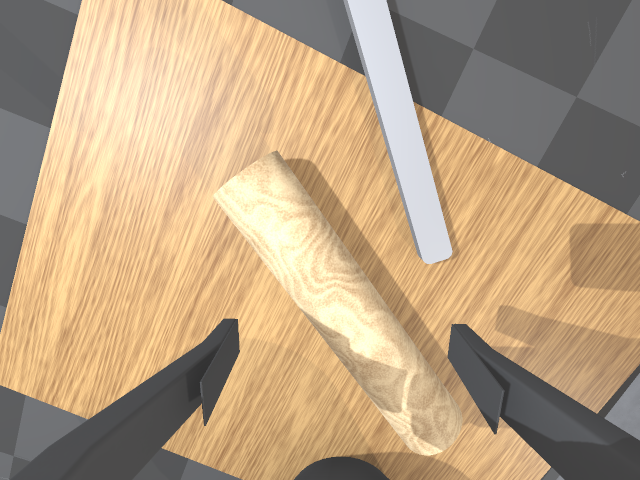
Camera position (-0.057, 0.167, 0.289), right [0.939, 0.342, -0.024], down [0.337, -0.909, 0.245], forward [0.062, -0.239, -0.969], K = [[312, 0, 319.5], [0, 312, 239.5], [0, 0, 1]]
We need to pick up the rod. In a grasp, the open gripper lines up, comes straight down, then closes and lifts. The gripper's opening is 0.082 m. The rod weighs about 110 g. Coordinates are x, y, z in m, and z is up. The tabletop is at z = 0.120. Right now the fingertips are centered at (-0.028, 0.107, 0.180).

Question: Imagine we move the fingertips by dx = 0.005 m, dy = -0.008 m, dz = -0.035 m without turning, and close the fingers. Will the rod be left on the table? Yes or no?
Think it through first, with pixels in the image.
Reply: Open fingertips: (262, 314) and (425, 318)
Their height above the table: 0.025 m
Way in: clear.
The fingers overlap it by 0.013 m from their tips.
They meet a corner or a slope.
That's too steep for friction to hold.
Answer: Yes
